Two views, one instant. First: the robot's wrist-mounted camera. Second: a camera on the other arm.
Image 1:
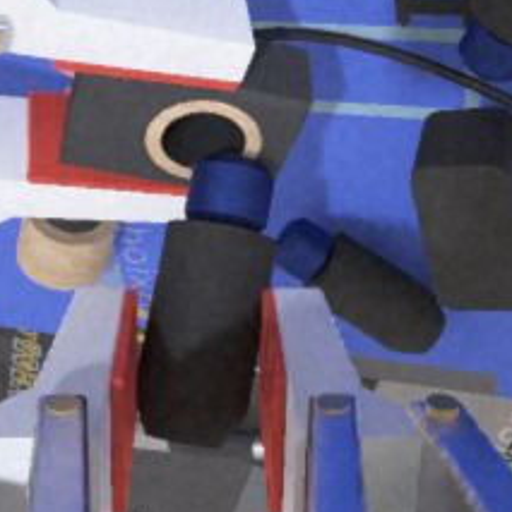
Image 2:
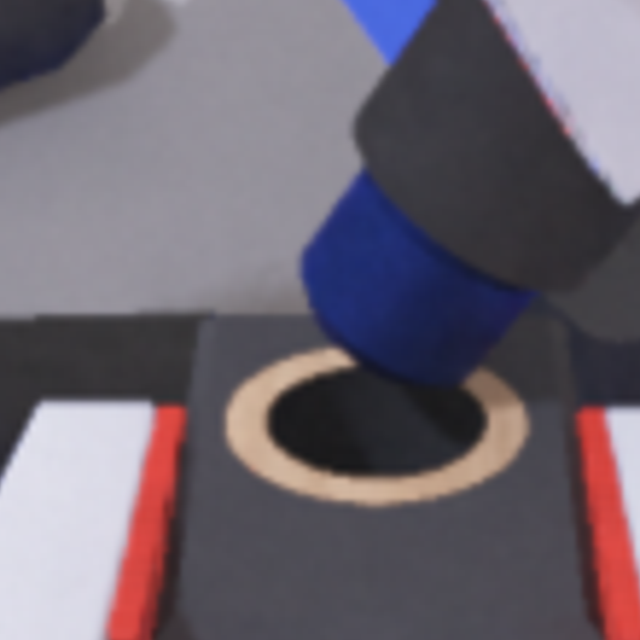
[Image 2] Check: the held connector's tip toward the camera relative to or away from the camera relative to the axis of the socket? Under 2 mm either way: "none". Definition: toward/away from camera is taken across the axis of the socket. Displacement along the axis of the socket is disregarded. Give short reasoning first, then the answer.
Image 2: tip at (372, 333), socket at (376, 420)
Image 1: tip at (236, 160), socket at (203, 141)
Let g be the gap along the axis, d the offset away from image 2's camera, and s the offset to the right in image 2
s ≈ -0.4 mm
In image 2 it looks 6.4 mm out along the axis: 0.86 g + 0.51 d = 6.4
In image 1 it looks 6.3 mm across the axis (right is positive): 0.97 d - 0.25 s = 6.3
Solving: g = 3.7 mm, d = 6.4 mm
Final answer: Away
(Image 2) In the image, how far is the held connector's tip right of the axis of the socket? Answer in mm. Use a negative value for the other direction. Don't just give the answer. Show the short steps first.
Tip at (372, 333), socket at (376, 420)
Gap along the axis ≈ 3.6 mm
Pushed straight in, it lands at (372, 376)
Its miss has a component of 4.8 px left
Scale that way ≈ 13.48 px/mm
Offset = 4.8 / 13.48 = 0.4 mm
Final answer: -0.4
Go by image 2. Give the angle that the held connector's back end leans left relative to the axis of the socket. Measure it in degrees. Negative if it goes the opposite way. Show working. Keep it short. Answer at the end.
Tip at (372, 333)
20 mm back along its center line: (519, 132)
If it were straight, that would be at (374, 87)
The difference has a component of 145.3 px right
At about 13.92 px/mm, that's 145.3 / 13.92 = 10.4 mm
Its back end leans asin(10.4 / 20) = 31° that way, so its tip points left
Final answer: -31
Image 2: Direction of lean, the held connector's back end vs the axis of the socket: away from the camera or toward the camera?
Toward
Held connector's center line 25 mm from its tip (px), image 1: (211, 291)
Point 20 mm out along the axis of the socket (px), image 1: (202, 223)
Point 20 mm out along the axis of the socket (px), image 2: (379, 171)
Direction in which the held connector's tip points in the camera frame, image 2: [-0.54, 0.76, 0.35]
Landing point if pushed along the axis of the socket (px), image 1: (236, 146)
